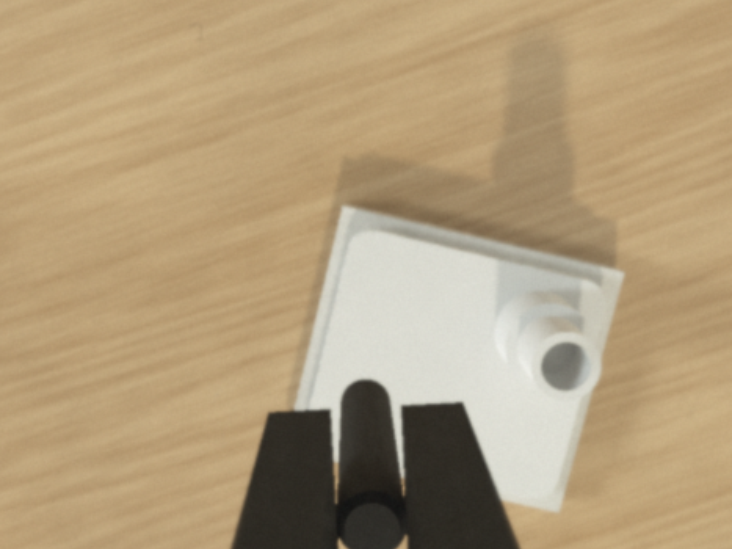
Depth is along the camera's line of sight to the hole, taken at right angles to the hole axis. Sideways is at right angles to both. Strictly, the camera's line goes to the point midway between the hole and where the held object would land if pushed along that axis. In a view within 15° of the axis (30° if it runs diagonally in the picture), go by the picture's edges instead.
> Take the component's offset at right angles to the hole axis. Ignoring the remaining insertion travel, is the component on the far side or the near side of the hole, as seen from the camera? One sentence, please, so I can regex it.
It is on the near side.
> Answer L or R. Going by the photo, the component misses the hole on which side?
L
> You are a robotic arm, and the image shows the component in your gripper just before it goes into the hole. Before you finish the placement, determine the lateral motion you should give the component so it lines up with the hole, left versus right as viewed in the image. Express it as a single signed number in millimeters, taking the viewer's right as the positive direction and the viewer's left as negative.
+26.9 mm
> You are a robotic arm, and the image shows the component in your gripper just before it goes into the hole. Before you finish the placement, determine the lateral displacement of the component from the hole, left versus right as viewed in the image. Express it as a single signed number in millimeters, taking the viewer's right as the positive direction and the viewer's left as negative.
-26.9 mm
